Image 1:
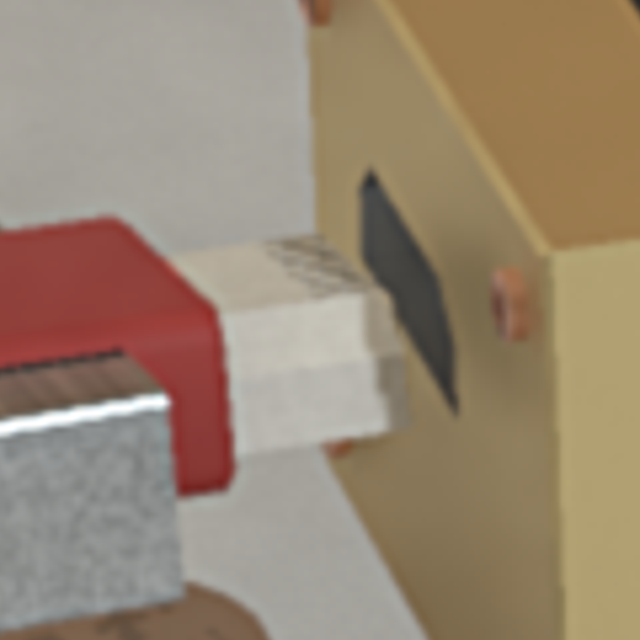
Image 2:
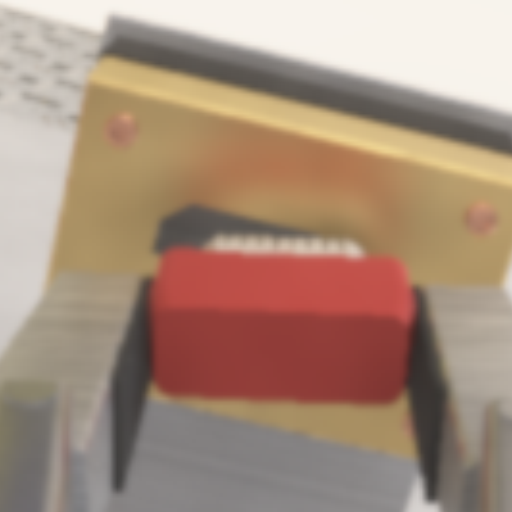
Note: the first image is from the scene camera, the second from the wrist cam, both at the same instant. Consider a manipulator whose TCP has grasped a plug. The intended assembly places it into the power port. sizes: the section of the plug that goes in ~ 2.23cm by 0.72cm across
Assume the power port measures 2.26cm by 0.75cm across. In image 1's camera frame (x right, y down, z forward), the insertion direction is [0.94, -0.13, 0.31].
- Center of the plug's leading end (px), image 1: (360, 322)
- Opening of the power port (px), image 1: (406, 279)
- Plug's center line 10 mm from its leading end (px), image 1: (188, 347)
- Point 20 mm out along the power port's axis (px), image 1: (63, 329)
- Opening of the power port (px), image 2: (247, 247)
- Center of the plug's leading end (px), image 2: (283, 266)
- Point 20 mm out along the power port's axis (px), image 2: (238, 304)
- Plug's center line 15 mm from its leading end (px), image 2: (281, 310)
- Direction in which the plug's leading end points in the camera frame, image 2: [0.03, -0.26, 0.96]
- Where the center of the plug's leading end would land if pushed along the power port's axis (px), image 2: (284, 256)
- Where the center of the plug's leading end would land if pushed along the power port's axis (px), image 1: (426, 312)
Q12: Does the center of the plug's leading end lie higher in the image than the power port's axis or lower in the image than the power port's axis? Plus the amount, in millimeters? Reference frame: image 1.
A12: 2.0 mm lower
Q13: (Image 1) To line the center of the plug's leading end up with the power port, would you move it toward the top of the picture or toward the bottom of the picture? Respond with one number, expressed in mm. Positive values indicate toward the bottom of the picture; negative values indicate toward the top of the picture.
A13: -2.0
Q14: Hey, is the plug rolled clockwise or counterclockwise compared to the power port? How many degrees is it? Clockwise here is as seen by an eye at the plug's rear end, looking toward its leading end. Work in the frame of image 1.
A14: 12° counterclockwise
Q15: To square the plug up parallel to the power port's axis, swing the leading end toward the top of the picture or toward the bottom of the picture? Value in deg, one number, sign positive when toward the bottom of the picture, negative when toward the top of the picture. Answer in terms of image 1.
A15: 0
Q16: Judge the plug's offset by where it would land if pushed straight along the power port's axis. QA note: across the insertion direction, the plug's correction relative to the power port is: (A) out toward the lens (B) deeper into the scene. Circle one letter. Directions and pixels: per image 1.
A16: B
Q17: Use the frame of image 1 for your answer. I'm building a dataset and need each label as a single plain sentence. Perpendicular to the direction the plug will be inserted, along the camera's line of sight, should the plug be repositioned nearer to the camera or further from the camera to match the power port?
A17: It should be repositioned further from the camera.
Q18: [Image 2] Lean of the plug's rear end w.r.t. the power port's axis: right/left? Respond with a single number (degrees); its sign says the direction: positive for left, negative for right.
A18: -1
